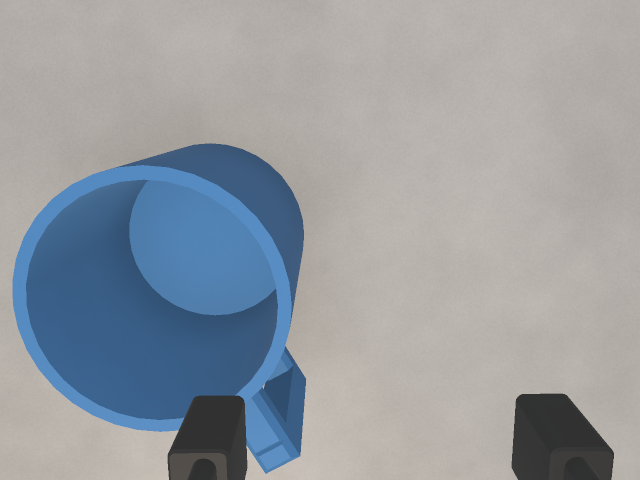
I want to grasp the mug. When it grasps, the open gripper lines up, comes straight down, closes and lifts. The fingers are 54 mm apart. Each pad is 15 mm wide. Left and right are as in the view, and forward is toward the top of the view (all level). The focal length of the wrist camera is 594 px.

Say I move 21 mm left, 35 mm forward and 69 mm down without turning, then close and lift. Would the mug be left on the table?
No

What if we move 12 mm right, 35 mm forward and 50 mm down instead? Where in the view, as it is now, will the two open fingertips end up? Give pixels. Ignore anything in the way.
(310, 220) and (509, 218)
